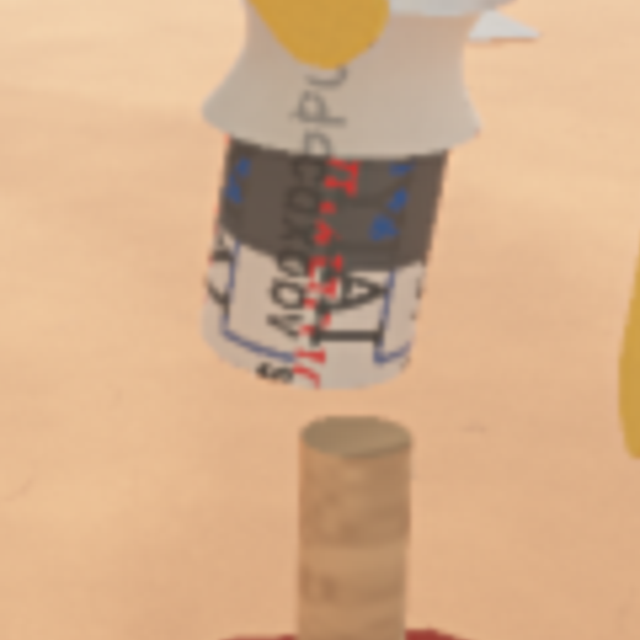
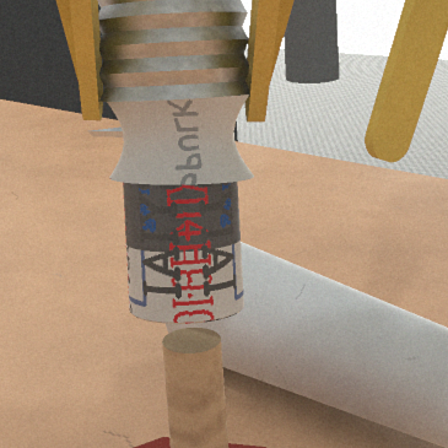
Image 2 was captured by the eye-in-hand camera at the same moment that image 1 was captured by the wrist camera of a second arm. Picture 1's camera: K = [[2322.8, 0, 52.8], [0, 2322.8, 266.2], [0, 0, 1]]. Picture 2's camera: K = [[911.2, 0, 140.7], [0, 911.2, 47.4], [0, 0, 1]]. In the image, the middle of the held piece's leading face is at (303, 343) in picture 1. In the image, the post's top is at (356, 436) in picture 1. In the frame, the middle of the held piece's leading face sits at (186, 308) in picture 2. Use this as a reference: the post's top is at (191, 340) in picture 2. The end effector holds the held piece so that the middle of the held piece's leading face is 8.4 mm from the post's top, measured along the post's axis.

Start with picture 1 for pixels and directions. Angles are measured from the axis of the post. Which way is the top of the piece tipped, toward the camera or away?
toward
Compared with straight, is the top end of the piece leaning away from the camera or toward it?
Toward
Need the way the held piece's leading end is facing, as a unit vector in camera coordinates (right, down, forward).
[-0.11, 0.91, 0.39]
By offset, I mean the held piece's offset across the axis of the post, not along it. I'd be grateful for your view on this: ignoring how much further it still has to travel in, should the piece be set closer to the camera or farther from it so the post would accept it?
closer
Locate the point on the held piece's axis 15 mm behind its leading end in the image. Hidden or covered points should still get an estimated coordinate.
(328, 195)
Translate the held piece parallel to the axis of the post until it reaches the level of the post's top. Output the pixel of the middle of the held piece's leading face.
(301, 426)
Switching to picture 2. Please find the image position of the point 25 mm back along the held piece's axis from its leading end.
(179, 163)
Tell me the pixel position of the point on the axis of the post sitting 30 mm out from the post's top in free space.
(179, 178)
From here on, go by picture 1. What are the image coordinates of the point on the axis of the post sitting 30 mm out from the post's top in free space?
(366, 128)
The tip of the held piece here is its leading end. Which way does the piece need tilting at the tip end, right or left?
Right
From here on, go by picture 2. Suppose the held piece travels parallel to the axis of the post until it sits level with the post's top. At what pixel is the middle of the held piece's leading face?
(190, 354)
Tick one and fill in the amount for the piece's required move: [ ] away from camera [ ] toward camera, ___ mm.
Away from camera, 5.5 mm
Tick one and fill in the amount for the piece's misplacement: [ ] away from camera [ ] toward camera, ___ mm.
Toward camera, 5.5 mm
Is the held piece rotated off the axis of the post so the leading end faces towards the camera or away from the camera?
towards
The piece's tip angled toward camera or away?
toward
